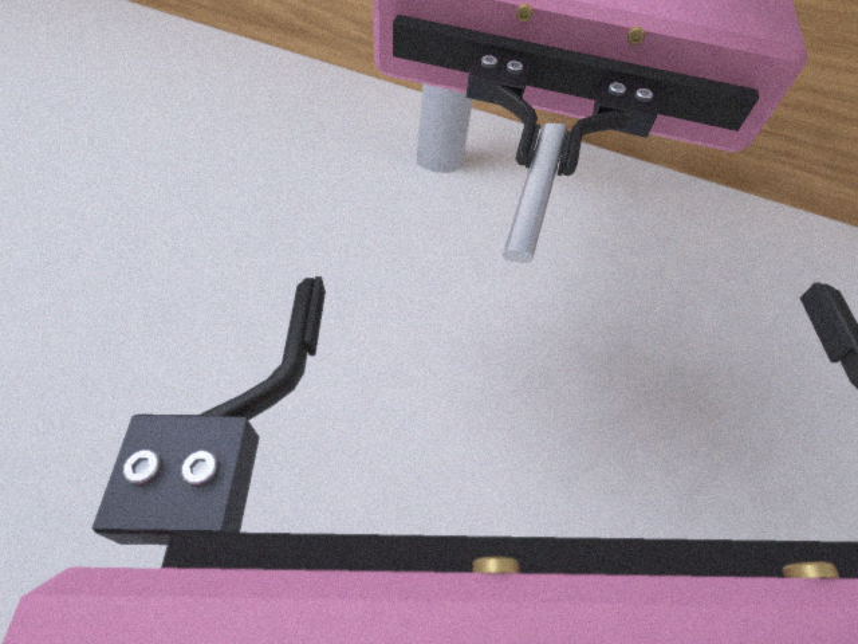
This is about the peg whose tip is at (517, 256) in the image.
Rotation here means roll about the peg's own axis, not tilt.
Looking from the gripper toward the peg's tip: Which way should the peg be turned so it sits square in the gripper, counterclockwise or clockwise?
counterclockwise

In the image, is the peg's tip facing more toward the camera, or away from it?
toward

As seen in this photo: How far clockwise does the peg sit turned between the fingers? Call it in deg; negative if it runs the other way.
-14

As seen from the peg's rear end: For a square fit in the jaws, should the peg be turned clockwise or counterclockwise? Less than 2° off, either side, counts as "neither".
counterclockwise
